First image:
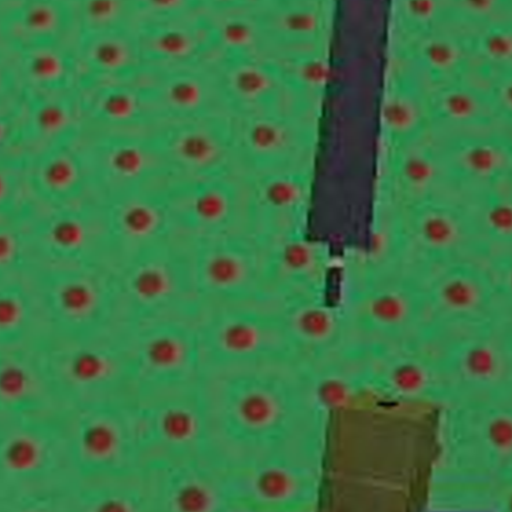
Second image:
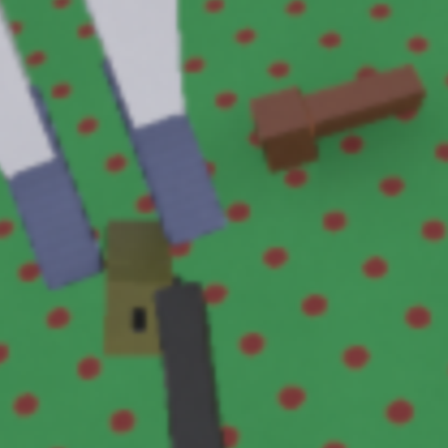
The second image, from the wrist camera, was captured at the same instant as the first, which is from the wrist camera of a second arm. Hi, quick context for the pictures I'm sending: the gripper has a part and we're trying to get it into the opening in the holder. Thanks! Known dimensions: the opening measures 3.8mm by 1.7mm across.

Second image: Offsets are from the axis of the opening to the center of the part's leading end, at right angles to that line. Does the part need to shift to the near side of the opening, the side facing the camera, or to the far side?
far

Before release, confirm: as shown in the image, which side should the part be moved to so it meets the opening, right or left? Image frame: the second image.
Left

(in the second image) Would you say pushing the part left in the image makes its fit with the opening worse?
No

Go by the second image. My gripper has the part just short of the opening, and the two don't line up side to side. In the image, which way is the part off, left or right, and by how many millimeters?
Right, 5.6 mm
